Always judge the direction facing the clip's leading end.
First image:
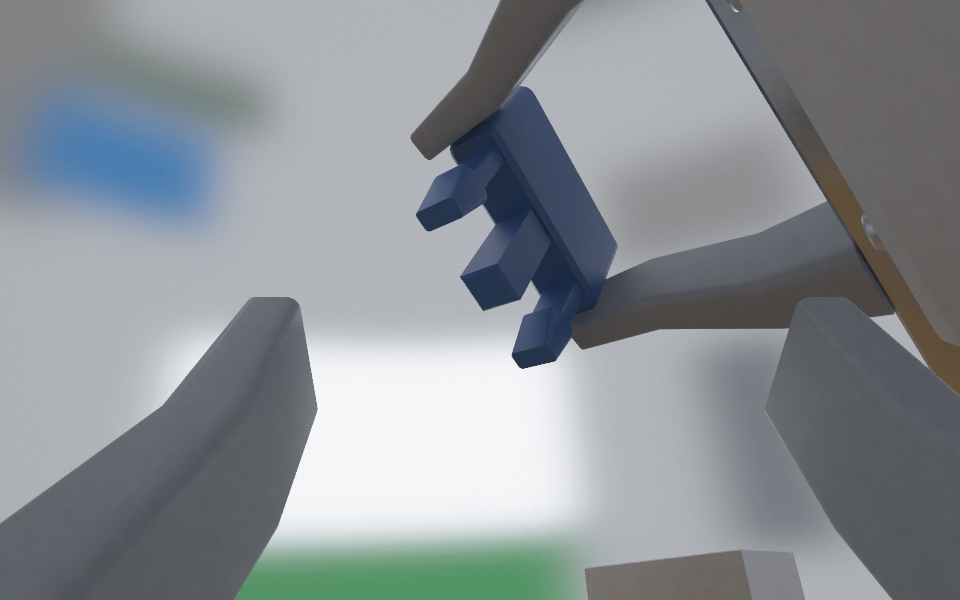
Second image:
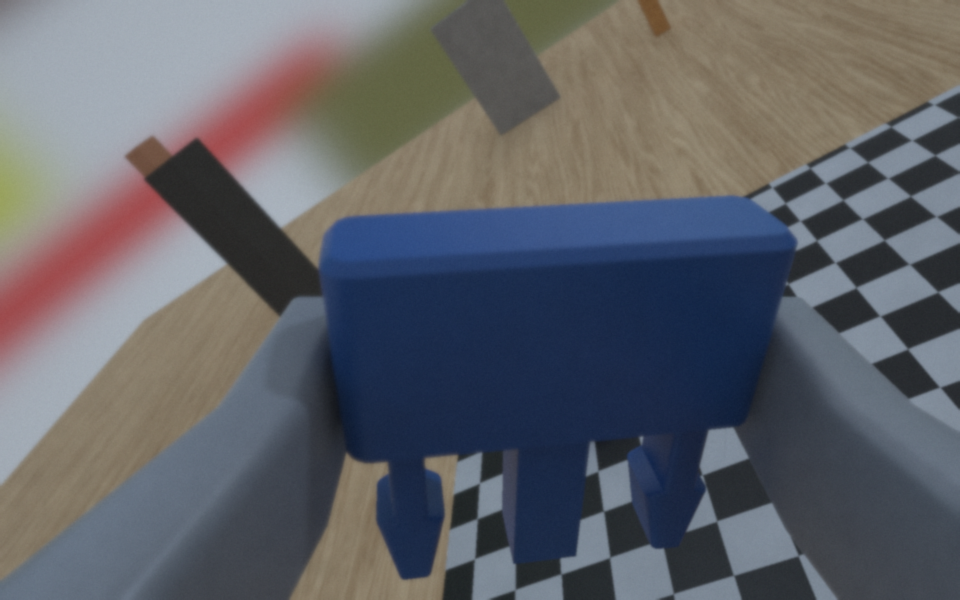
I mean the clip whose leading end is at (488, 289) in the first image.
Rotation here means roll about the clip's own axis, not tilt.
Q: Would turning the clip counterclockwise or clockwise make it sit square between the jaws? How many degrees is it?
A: Counterclockwise, 8 degrees
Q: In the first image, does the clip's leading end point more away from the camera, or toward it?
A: Toward
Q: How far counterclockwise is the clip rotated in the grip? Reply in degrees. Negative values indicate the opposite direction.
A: -8
